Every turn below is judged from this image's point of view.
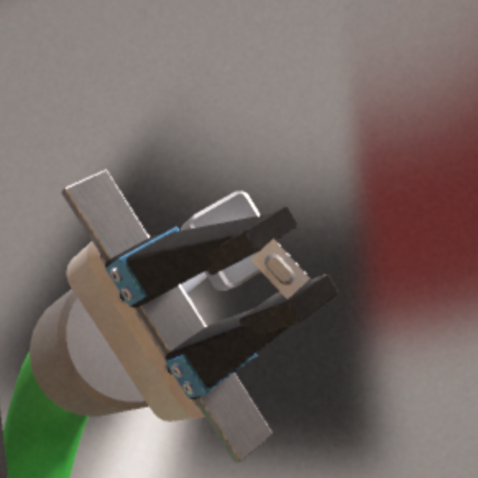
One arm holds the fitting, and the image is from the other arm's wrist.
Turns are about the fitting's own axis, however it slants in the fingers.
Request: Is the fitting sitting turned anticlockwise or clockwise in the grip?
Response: anticlockwise
